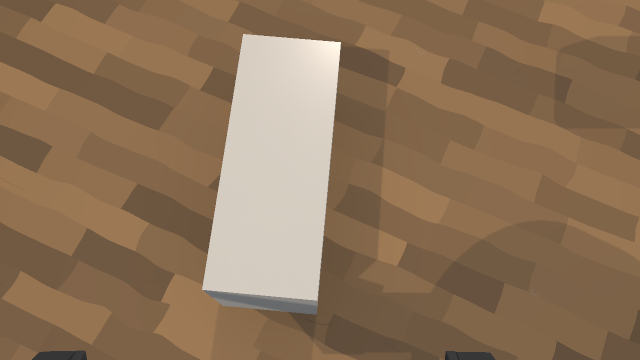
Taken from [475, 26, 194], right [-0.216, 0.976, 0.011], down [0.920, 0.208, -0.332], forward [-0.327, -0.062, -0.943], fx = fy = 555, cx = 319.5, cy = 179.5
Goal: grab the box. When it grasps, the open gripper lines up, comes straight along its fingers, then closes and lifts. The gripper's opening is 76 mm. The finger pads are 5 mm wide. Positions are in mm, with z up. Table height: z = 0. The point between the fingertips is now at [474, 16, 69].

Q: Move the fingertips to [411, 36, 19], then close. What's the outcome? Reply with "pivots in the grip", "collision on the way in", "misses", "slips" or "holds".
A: collision on the way in

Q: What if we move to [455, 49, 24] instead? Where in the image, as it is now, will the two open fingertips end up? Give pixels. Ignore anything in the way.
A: [275, 323] and [530, 323]
